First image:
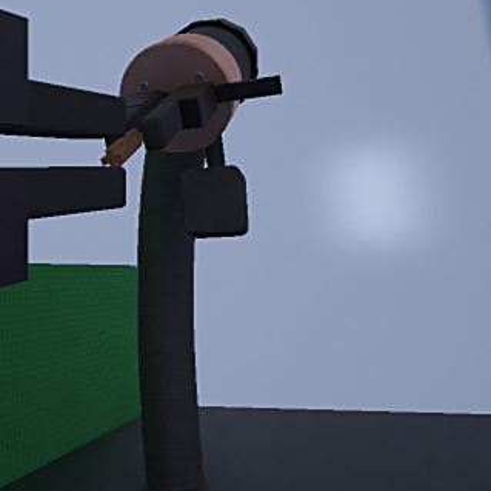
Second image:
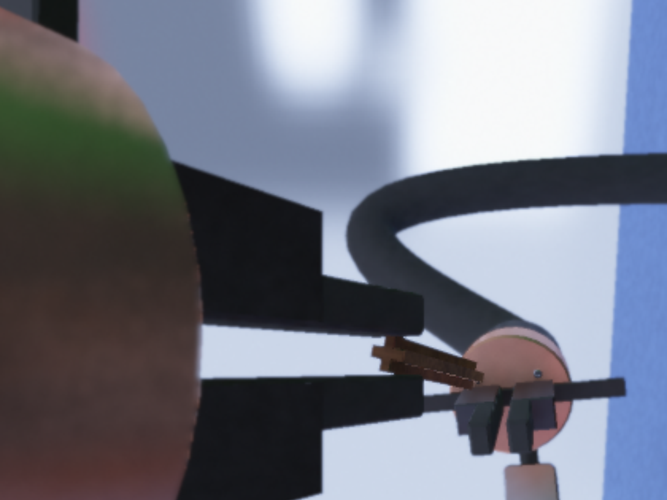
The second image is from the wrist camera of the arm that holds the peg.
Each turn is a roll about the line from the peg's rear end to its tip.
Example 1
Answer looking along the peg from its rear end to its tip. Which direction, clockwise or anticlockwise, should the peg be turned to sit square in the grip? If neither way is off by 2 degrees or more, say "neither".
anticlockwise
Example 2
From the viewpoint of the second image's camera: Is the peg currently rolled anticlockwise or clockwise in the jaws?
clockwise
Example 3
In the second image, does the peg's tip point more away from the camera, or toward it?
away
